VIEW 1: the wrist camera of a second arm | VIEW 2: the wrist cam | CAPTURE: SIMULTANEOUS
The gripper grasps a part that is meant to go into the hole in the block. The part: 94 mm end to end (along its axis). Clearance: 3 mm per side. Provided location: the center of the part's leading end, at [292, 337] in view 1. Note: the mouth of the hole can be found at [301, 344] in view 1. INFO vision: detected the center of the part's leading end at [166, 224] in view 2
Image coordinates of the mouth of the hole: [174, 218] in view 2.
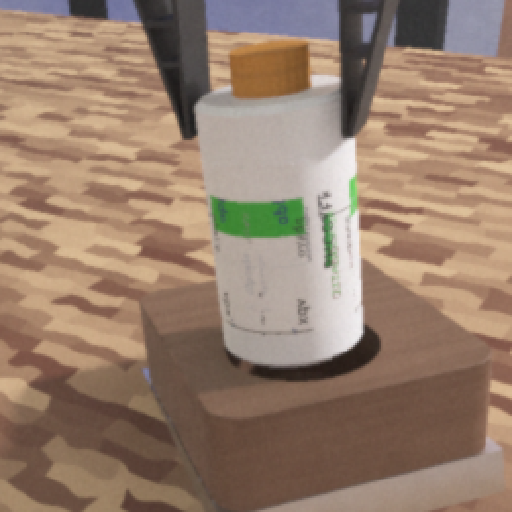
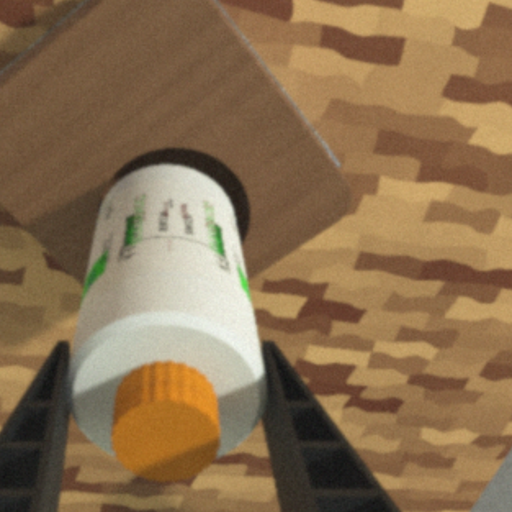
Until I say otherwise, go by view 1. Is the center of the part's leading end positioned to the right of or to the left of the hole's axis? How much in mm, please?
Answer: left, 3.0 mm
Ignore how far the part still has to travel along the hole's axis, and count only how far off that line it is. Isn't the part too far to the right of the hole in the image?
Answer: No
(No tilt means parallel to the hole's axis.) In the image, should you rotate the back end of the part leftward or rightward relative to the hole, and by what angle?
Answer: Rightward, 2.1°
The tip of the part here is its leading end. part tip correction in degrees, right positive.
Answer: -2.1
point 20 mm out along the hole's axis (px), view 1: [299, 290]
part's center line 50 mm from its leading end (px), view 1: [280, 194]
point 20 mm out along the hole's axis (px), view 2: [176, 247]
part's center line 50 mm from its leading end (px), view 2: [166, 314]
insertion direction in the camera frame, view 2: [0.00, -0.38, 0.92]
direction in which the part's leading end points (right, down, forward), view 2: [0.03, -0.40, 0.92]
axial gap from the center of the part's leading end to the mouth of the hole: 2.8 mm
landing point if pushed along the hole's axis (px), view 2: [166, 220]
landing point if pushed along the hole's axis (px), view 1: [293, 344]
